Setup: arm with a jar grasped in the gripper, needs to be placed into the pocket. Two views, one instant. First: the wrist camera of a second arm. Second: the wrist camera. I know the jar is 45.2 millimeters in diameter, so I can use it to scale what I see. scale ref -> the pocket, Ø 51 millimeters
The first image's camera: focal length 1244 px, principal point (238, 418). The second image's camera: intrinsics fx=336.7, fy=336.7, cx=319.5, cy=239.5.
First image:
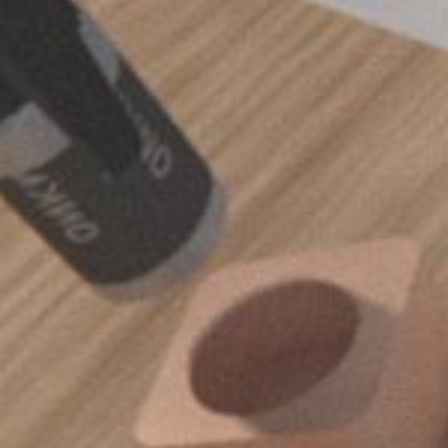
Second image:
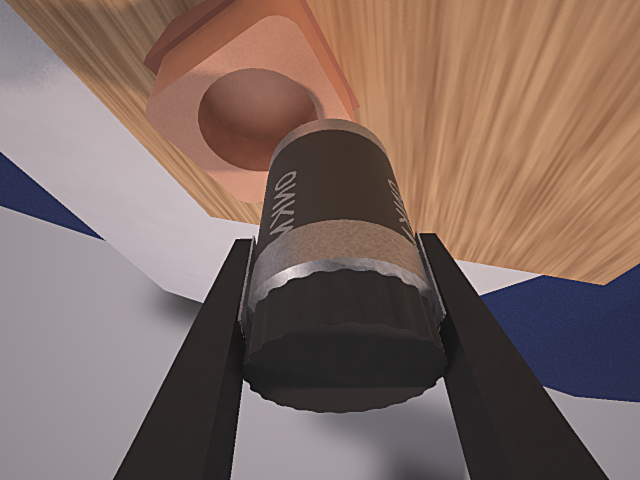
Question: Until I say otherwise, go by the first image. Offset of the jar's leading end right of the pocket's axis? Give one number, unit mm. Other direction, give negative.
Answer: -10.3
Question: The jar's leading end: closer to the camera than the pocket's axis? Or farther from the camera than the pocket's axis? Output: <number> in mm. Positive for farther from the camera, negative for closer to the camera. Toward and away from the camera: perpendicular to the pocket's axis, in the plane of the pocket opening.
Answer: 24.1
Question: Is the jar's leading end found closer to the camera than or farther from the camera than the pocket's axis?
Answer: farther
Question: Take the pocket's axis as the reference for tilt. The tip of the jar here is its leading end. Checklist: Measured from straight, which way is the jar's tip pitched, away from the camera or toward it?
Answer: The tip is pitched 8.3° away from the camera.
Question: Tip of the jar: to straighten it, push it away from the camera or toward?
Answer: Toward
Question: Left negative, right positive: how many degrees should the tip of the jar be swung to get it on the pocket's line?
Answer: -6.8°
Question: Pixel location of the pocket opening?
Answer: (272, 345)
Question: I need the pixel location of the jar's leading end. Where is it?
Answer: (159, 238)
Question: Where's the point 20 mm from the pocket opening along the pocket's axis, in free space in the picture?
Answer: (239, 292)
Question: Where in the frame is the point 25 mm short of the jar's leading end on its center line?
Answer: (106, 179)
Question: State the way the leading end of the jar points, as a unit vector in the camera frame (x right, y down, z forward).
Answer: [0.49, 0.51, 0.71]
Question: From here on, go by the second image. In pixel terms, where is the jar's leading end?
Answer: (329, 173)
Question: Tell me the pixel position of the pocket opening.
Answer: (259, 127)
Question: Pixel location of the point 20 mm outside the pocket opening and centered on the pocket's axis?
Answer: (260, 157)
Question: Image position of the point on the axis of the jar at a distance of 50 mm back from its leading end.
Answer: (336, 274)
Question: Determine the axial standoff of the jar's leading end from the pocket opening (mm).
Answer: 32.7 mm
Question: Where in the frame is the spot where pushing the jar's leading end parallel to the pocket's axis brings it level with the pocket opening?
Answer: (320, 122)
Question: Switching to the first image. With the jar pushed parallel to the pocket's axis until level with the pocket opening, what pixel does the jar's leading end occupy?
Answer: (214, 324)
